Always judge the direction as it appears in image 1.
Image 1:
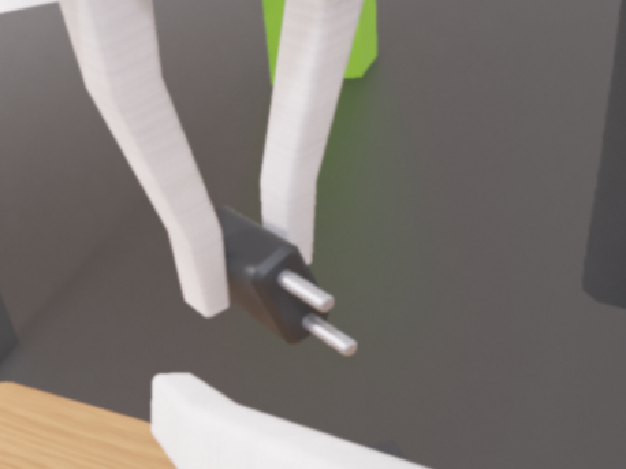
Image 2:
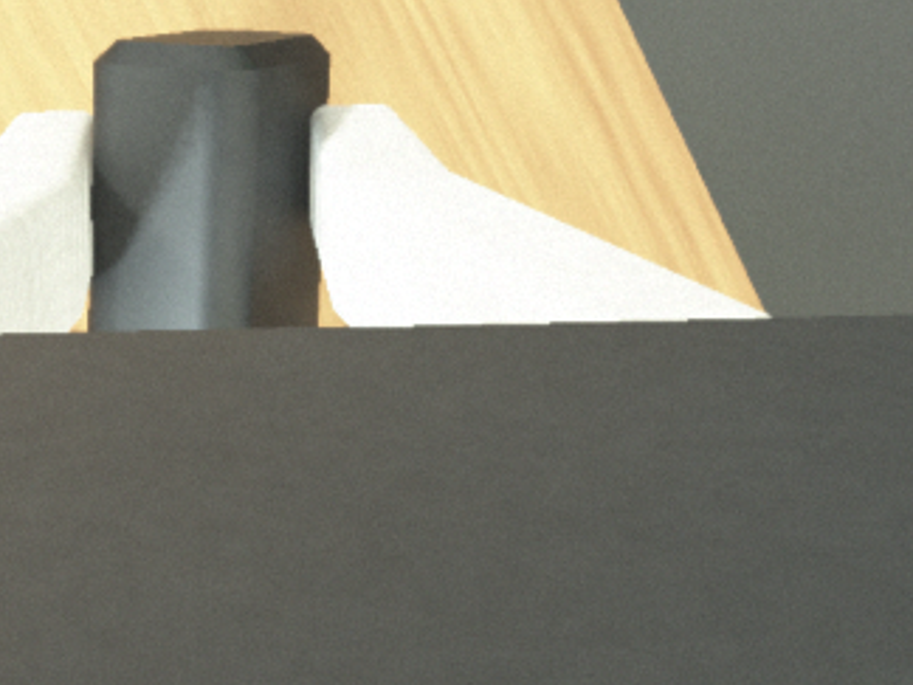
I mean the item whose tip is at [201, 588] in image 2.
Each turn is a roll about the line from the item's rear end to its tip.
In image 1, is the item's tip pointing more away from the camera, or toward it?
toward
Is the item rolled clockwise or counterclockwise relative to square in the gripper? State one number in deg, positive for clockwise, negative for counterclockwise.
-18
